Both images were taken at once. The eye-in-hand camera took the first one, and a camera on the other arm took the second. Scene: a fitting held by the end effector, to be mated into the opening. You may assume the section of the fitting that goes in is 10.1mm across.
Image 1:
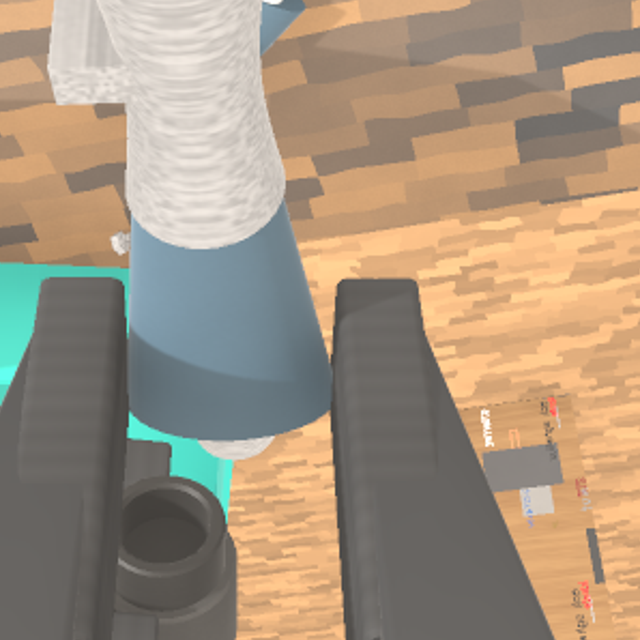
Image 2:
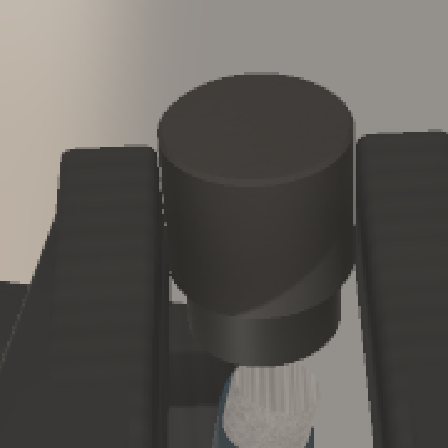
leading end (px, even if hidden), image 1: [236, 422]
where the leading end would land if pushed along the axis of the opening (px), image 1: [235, 516]
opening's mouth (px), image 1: [163, 522]
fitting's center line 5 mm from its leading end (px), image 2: [268, 416]
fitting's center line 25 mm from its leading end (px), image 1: [221, 310]
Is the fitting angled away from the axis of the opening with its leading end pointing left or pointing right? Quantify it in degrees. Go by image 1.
4.2° right
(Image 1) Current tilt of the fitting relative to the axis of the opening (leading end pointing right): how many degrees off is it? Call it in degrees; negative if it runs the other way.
4.2
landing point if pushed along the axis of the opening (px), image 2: [272, 261]
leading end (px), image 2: [277, 382]
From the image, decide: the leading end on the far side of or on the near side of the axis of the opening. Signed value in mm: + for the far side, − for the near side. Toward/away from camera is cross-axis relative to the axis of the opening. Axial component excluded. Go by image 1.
1
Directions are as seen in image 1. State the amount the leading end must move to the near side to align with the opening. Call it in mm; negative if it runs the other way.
1
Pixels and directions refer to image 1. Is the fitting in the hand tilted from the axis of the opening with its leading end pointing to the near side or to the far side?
far side
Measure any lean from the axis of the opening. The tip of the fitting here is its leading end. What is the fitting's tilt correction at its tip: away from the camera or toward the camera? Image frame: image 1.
The tip needs 13.6° toward the camera.
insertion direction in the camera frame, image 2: [-0.01, -0.84, -0.54]
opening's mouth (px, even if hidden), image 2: [264, 317]
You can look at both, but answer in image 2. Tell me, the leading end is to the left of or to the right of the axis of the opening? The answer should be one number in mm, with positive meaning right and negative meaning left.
1
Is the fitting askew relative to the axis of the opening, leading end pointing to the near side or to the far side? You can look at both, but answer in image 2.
far side
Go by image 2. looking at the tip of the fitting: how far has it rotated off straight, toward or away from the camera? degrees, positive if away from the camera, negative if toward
+3.6°
